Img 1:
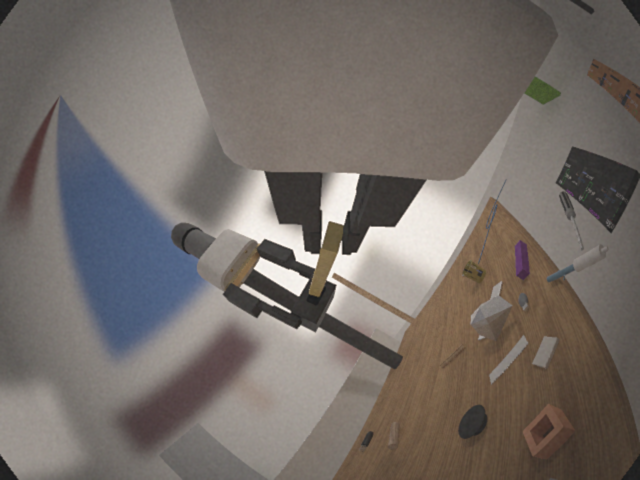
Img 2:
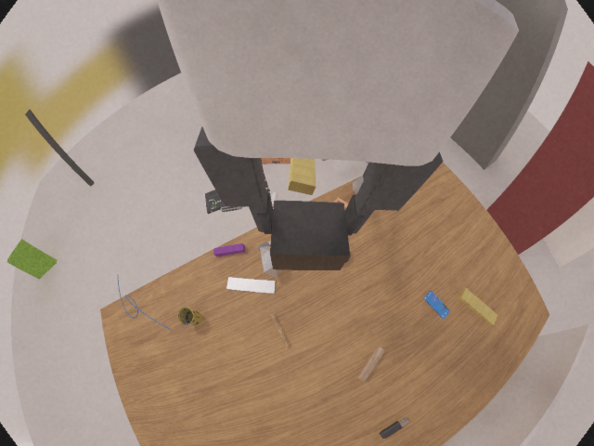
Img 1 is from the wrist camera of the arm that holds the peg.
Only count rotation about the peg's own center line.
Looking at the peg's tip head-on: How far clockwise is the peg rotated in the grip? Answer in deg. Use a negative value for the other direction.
-13
